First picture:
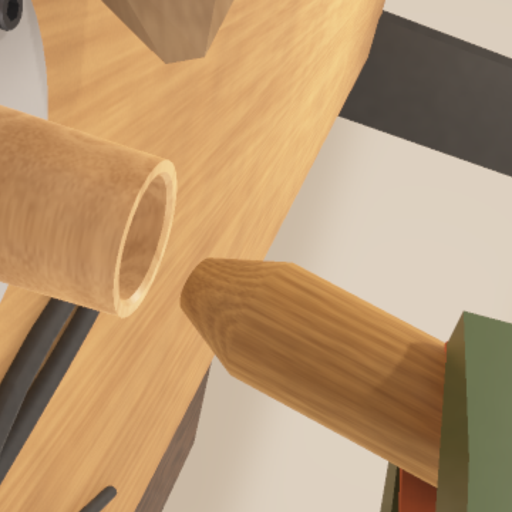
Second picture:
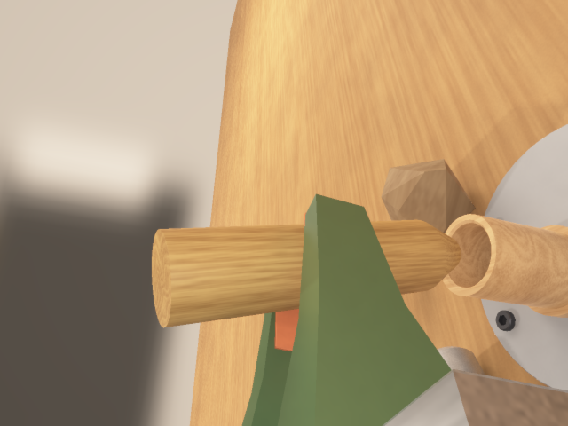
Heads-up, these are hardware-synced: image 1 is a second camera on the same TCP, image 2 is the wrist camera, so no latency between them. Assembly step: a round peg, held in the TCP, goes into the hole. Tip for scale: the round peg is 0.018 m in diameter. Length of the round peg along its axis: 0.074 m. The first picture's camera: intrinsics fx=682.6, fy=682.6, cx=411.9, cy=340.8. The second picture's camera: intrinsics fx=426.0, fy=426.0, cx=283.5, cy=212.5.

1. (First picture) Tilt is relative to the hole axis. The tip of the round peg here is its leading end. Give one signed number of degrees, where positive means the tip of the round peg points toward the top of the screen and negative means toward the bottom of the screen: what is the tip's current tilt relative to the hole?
11

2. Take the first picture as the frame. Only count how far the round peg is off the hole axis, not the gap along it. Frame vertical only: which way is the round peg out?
Toward the bottom

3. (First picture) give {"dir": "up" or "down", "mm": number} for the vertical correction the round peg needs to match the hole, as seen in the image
{"dir": "up", "mm": 3.9}

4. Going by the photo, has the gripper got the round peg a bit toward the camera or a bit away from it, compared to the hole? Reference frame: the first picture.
A bit toward the camera, 0.7 mm.

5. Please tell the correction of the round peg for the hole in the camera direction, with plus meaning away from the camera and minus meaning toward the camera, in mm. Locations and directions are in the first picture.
+0.7 mm

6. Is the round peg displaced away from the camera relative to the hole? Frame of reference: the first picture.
No

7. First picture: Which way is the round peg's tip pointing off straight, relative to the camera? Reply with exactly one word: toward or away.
away
